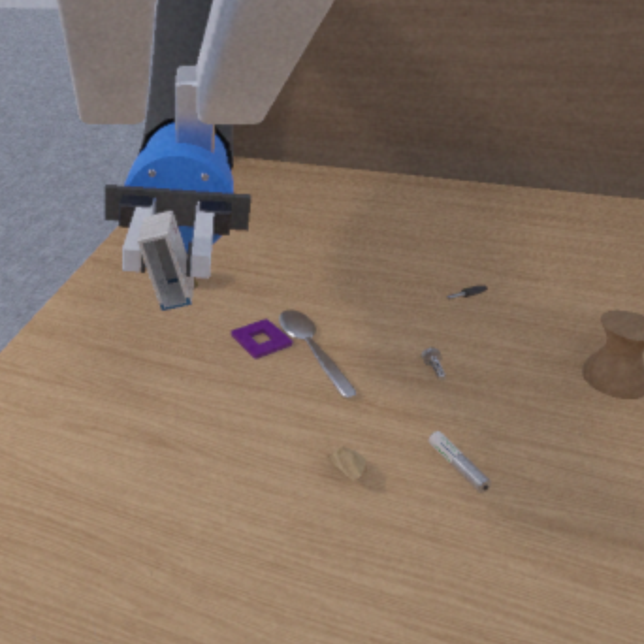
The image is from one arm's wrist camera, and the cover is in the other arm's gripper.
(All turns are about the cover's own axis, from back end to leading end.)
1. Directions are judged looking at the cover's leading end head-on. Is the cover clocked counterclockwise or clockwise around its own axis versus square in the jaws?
Counterclockwise
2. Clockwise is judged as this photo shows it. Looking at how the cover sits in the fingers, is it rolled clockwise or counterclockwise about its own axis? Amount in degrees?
Counterclockwise, 20°
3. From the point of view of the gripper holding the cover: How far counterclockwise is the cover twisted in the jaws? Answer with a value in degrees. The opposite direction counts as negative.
-20
